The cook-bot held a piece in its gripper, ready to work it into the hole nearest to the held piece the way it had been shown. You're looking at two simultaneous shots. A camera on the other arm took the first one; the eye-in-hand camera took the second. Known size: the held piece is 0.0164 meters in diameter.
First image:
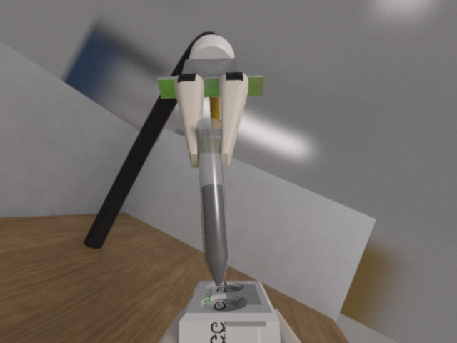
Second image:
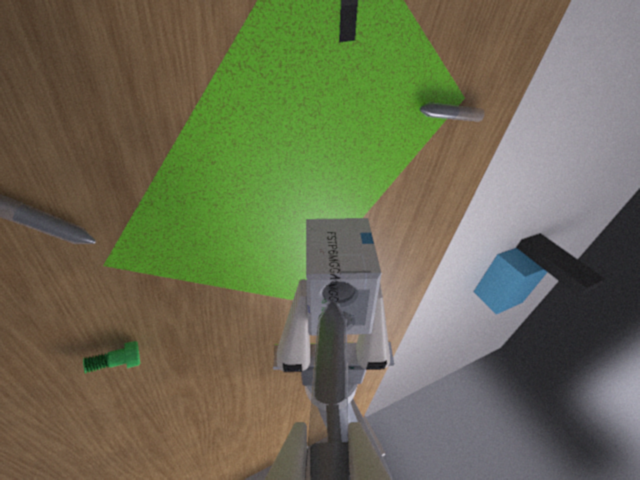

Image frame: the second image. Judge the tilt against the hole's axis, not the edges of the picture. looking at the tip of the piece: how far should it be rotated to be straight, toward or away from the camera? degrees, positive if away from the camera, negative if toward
-7°
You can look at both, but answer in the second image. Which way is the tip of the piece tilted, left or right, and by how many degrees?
Right, 4 degrees
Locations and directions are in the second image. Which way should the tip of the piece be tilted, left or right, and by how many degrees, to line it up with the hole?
Left, 4 degrees
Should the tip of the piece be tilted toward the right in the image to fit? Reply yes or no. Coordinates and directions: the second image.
no
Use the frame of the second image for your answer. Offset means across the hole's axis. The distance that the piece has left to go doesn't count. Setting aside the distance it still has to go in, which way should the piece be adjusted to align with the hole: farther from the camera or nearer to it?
Nearer
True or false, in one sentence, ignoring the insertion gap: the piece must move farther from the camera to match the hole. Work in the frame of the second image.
False, it must not move farther from the camera.
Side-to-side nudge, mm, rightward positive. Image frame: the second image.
4.1 mm
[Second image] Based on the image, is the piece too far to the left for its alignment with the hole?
Yes
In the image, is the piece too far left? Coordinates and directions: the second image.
Yes
